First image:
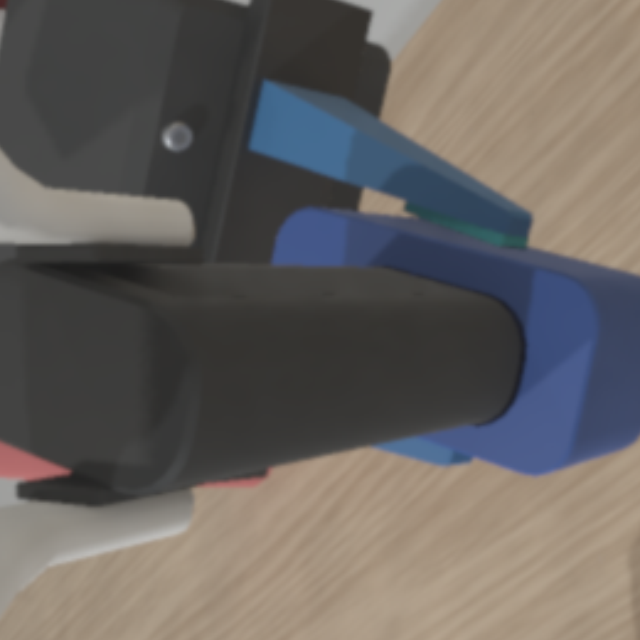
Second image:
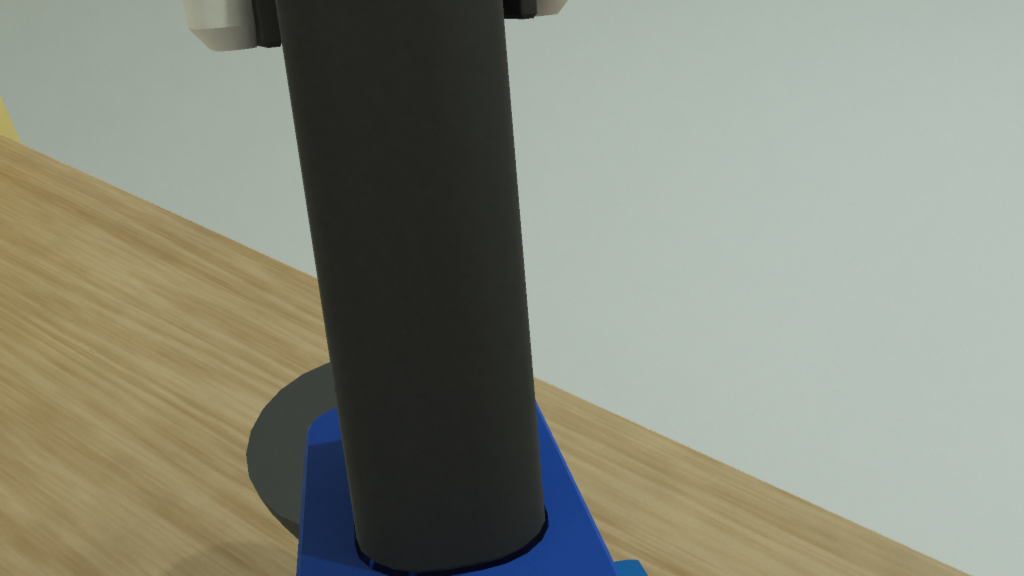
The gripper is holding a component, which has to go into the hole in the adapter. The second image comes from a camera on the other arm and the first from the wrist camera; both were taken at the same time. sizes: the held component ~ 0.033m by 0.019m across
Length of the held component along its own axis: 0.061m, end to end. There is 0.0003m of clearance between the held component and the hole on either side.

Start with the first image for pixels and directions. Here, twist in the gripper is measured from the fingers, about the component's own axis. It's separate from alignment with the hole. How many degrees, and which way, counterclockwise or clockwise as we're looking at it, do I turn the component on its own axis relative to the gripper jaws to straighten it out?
14 degrees counterclockwise
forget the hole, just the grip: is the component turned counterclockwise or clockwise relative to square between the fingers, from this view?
clockwise
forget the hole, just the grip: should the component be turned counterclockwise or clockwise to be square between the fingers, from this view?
counterclockwise
